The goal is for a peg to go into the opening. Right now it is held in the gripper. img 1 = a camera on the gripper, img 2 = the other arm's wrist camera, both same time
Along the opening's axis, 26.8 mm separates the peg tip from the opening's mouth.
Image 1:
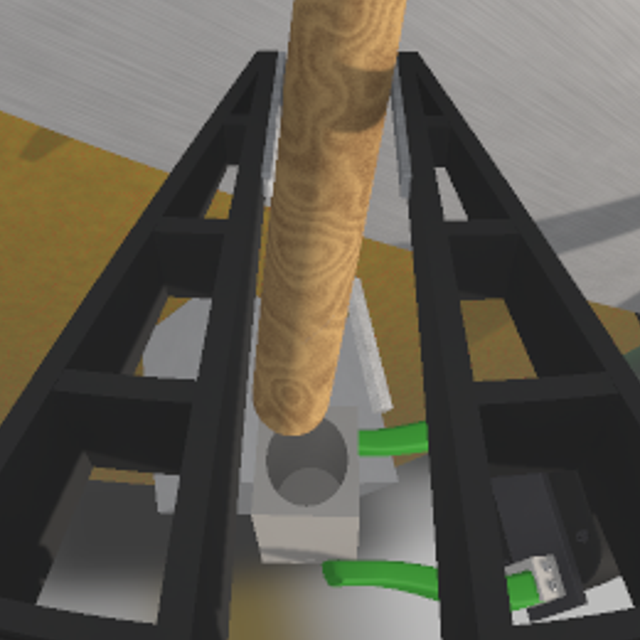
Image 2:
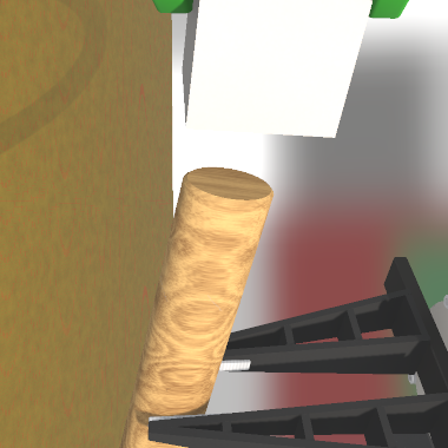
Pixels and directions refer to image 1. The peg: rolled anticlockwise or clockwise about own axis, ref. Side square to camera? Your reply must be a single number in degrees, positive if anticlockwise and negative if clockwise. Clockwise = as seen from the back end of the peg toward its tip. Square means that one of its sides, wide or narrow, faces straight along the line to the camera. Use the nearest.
3
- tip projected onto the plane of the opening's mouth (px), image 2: (244, 94)
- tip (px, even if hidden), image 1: (290, 396)
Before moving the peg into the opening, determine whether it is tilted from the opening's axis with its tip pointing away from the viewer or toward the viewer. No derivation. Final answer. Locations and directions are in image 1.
toward
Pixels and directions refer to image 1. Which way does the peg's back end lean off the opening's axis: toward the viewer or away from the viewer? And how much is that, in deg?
away, 6°
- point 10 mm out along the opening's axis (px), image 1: (305, 439)
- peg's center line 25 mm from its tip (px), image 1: (301, 319)
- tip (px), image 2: (229, 183)
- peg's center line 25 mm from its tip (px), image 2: (209, 258)
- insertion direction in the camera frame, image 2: [0.18, -0.81, -0.56]
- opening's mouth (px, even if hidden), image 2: (255, 101)
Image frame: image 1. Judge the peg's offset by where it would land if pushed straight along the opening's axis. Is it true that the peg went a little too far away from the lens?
Yes
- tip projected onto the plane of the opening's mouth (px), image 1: (295, 451)
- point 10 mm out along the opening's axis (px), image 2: (248, 137)
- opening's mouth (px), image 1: (307, 458)
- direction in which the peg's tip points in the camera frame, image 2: [0.27, -0.86, -0.43]
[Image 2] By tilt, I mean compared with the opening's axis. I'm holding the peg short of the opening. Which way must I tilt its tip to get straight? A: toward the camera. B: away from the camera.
A
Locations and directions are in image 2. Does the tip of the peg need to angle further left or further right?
Further left
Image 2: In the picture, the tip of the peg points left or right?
right
